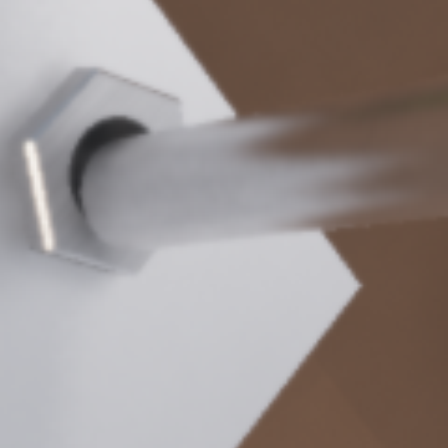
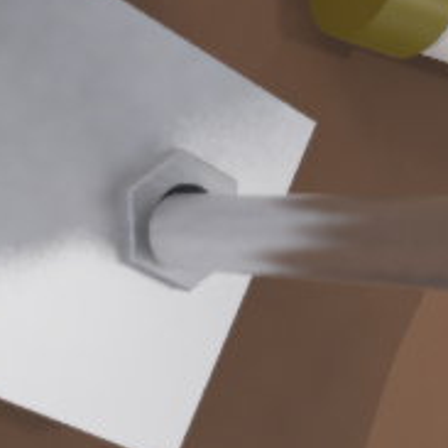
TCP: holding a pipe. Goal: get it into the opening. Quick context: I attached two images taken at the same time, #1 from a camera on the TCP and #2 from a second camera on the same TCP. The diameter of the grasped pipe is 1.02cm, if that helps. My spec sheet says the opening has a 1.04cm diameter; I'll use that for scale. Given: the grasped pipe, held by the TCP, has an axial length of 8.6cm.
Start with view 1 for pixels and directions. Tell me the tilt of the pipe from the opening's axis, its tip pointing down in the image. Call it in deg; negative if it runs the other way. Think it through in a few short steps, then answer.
Tip at x=128, y=194
30 mm back along its center line: x=348, y=161
If it were straight, that would be at x=349, y=216
The difference has a component of 54.5 px up in the image
At about 12.87 px/mm, that's 54.5 / 12.87 = 4.2 mm
Its rear end leans asin(4.2 / 30) = 8° that way, so its tip points down in the image
Answer: +8
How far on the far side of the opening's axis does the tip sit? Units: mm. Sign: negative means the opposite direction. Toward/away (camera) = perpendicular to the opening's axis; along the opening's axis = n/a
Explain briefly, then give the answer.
View 1: tip at x=128, y=194, opening at x=117, y=173
View 2: tip at x=179, y=231, opening at x=186, y=221
Let g be the gap along the axis, d the offset away from view 1's camera, and s the offset downward in view 1
s ≈ 1.8 mm
In view 1 it looks 1.2 mm out along the axis: 0.57 g + 0.82 d - 0.01 s = 1.2
In view 2 it looks 1.5 mm across the axis (down is positive): 0.91 d + 0.41 s = 1.5
Solving: g = 0.9 mm, d = 0.8 mm
Answer: +0.8
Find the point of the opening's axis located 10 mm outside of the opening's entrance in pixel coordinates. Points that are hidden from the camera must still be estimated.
x=183, y=178
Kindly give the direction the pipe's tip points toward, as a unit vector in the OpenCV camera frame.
[-0.61, 0.11, 0.79]
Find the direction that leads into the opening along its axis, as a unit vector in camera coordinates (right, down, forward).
[-0.61, -0.04, 0.79]
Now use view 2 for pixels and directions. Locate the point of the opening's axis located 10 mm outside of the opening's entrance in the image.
x=225, y=227
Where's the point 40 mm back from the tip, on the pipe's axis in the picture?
x=399, y=241
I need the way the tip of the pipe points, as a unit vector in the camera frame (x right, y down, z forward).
[-0.67, -0.06, 0.74]
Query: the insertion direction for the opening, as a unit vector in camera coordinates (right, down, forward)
[-0.56, -0.12, 0.82]
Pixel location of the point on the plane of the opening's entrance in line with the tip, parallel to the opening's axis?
x=176, y=231
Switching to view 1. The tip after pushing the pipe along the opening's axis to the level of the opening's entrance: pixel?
x=123, y=194
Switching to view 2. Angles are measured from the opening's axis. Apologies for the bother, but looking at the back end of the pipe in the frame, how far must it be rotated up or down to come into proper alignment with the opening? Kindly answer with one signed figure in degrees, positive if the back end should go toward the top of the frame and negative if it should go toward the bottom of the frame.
-4°
